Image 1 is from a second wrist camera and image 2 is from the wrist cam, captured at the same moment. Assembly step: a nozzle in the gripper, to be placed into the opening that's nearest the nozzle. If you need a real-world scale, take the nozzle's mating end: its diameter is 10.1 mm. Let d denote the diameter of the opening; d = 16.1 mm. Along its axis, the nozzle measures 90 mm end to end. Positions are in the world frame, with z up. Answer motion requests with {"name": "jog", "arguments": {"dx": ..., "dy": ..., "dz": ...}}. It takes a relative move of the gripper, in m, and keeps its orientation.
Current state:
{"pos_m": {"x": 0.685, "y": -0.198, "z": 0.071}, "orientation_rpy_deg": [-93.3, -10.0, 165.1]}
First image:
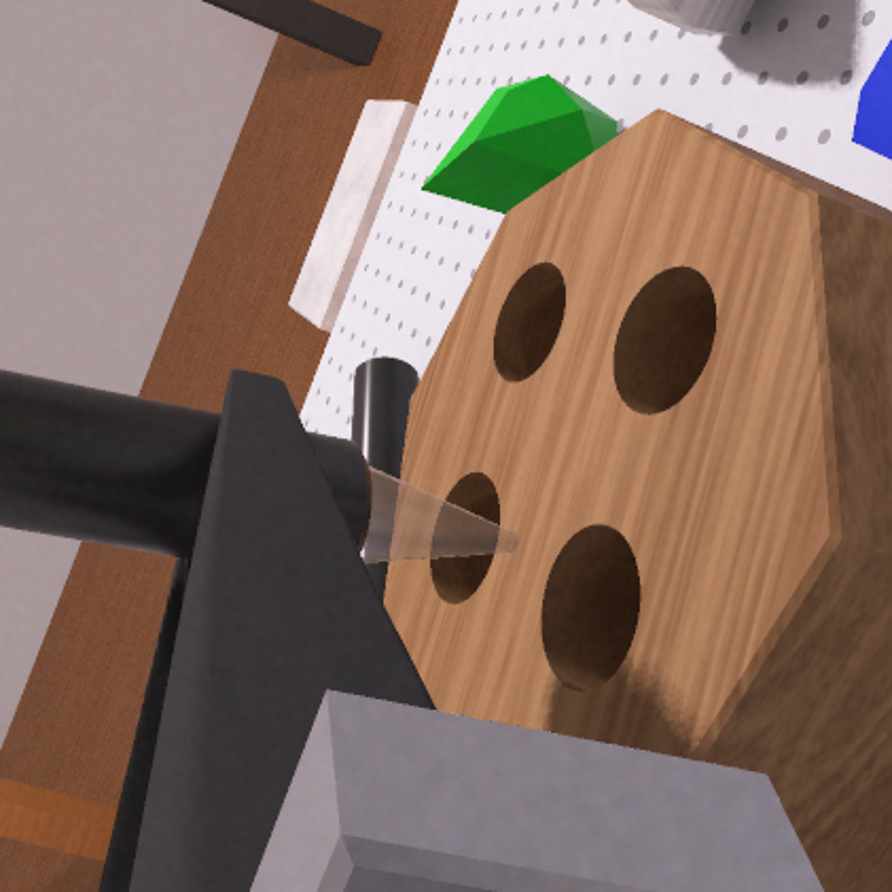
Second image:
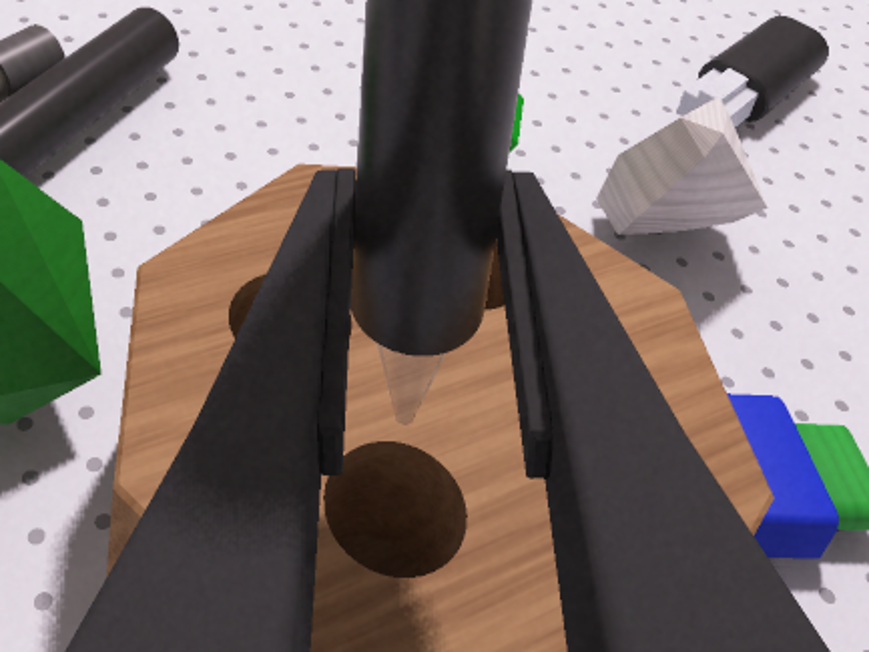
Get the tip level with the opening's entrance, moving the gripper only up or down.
{"name": "jog", "arguments": {"dx": 0.000, "dy": 0.000, "dz": -0.007}}
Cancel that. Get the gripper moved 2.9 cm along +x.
{"name": "jog", "arguments": {"dx": 0.029, "dy": 0.000, "dz": 0.000}}
